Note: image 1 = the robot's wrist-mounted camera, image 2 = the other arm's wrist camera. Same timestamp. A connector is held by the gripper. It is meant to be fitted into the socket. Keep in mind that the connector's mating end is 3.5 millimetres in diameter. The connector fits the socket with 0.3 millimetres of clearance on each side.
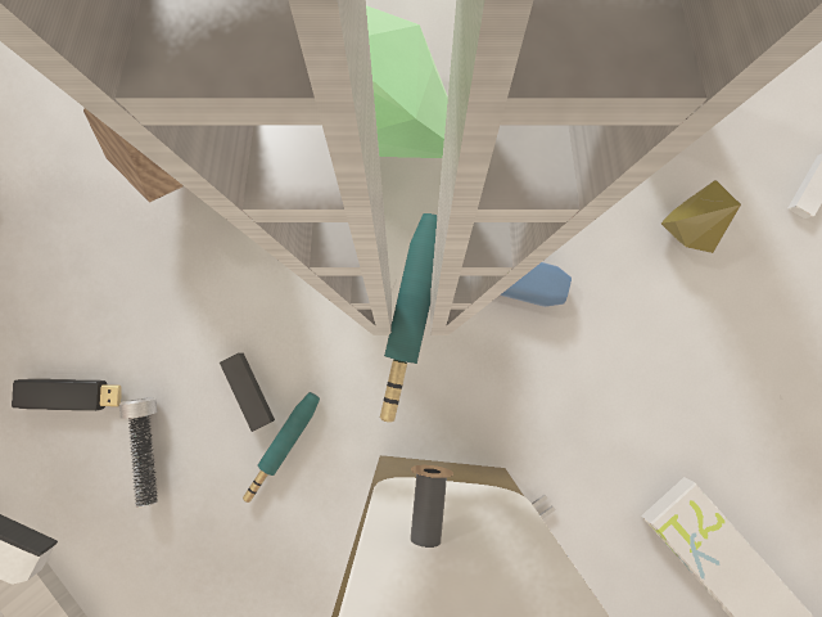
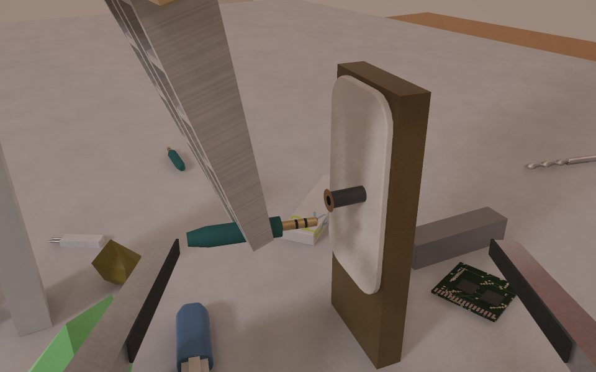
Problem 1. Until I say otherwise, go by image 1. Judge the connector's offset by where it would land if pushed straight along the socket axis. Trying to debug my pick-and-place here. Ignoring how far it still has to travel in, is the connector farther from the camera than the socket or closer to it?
Farther

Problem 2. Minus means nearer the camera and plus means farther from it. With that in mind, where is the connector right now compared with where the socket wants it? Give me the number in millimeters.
+1 mm

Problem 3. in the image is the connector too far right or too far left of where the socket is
too far left

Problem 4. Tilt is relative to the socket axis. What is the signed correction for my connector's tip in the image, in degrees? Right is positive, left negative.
7.2°
